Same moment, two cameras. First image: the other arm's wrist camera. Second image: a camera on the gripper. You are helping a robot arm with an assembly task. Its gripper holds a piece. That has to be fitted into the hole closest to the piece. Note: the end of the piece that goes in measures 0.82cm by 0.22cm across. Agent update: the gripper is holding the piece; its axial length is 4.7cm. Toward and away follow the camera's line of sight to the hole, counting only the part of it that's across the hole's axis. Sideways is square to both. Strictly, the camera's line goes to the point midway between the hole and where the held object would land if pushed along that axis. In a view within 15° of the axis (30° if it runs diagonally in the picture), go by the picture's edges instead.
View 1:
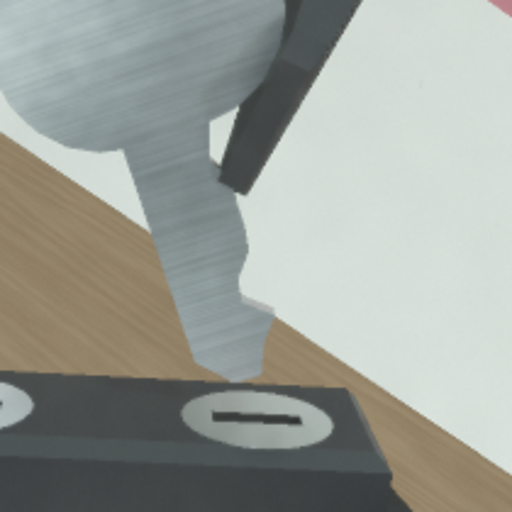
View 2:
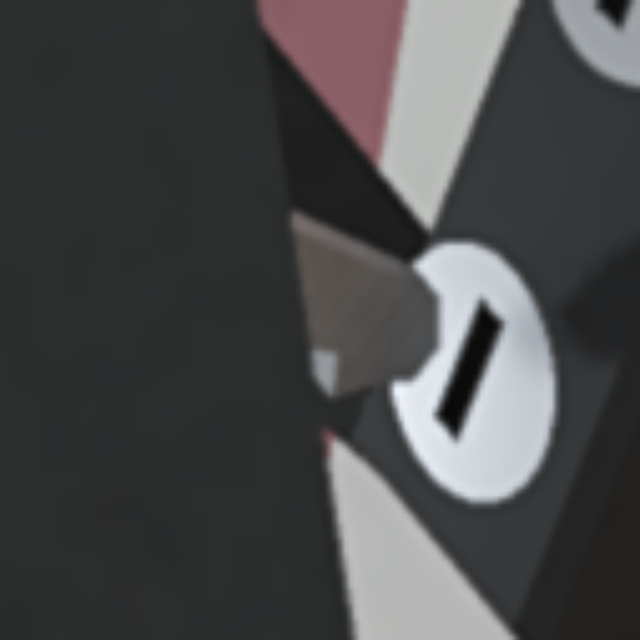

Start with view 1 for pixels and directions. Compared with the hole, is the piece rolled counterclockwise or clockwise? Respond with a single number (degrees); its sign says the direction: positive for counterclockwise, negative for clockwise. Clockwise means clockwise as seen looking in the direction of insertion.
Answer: -3
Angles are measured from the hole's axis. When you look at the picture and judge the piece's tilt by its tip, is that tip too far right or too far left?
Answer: The tip is too far right.
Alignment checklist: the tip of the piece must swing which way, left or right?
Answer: left
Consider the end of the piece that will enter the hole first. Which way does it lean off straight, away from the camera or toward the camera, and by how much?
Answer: Away from the camera, 4°
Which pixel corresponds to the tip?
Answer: (247, 374)
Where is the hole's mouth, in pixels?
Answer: (257, 418)
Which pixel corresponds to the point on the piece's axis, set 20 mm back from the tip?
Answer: (180, 164)
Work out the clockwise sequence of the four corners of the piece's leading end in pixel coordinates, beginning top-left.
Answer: (234, 374), (259, 366), (261, 375), (235, 383)
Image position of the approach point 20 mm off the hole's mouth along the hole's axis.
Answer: (278, 205)
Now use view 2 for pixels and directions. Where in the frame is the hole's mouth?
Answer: (469, 370)
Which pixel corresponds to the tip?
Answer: (416, 352)
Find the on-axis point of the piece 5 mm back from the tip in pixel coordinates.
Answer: (365, 330)
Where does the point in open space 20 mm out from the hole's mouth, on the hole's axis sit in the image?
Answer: (202, 397)
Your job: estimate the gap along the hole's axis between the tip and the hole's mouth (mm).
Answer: 4.5
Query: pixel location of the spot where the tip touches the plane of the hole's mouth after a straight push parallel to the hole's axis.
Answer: (473, 346)
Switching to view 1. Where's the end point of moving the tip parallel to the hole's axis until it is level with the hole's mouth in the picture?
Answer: (243, 419)
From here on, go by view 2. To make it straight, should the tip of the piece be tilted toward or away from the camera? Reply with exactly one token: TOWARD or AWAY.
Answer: TOWARD
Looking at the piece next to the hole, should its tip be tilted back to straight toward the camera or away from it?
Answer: Its tip should be tilted back toward the camera.
